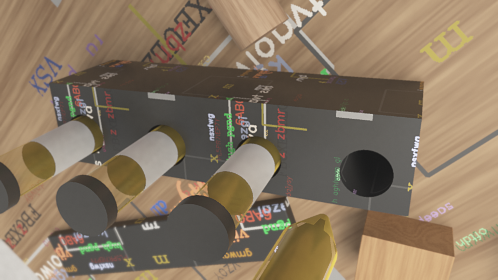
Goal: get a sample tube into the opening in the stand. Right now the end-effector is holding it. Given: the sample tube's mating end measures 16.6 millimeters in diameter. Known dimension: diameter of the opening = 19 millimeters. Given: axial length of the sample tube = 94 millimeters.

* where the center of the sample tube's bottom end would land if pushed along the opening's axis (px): x=340, y=174
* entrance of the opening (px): x=366, y=173
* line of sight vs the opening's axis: 27°
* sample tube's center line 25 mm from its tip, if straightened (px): x=302, y=270
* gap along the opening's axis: 30.6 mm
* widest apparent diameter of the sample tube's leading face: 14 px
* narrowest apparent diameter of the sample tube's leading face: 11 px
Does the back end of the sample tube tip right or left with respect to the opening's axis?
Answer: left
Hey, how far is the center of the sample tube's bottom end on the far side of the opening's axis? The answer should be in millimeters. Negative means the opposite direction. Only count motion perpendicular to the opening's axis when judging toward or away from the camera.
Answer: 3.7
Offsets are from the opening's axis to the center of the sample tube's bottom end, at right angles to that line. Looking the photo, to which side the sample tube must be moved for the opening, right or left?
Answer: Right
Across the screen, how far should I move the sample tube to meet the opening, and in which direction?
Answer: 8.4 mm to the right
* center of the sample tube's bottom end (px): x=323, y=219
